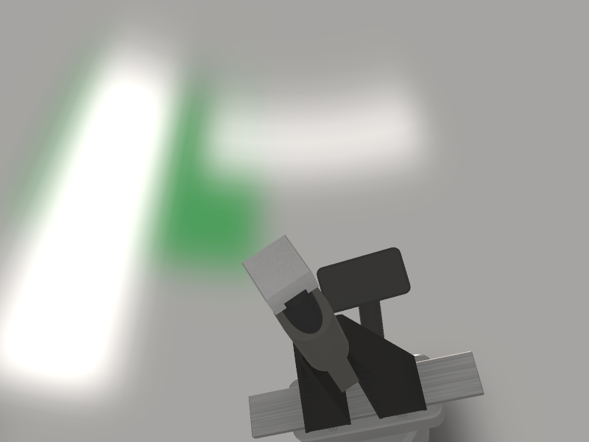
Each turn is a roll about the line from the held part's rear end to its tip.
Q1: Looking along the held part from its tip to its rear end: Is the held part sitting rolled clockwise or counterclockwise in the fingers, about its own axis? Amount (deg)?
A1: counterclockwise, 23.8°
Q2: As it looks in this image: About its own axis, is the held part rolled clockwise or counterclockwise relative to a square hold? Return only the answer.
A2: counterclockwise
